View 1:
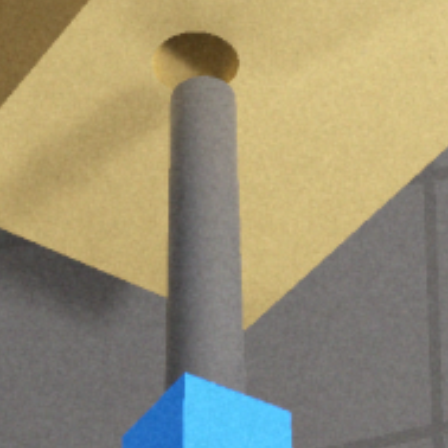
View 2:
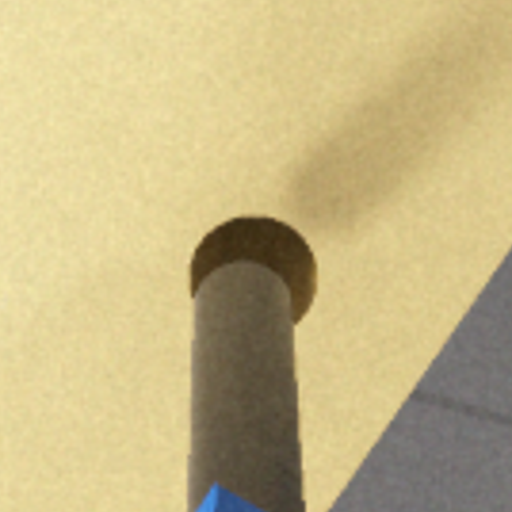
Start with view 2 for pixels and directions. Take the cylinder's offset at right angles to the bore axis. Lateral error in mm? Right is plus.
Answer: -0.6 mm

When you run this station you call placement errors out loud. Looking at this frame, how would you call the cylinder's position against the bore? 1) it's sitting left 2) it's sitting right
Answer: 1

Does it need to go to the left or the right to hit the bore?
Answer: right
